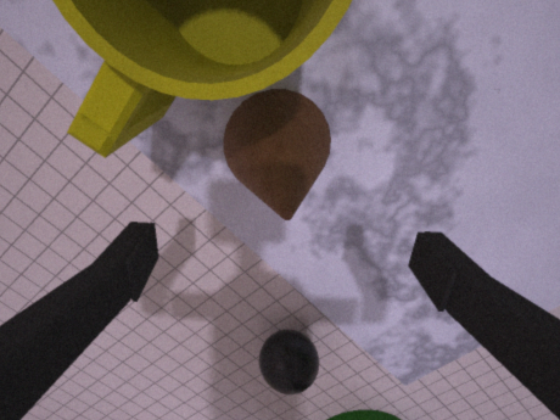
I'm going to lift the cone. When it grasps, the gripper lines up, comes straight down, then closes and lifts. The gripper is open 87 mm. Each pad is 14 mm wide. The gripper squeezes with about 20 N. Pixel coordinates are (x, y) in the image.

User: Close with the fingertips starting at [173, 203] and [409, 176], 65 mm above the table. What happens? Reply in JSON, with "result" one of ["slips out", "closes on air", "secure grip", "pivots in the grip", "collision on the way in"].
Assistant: {"result": "secure grip"}
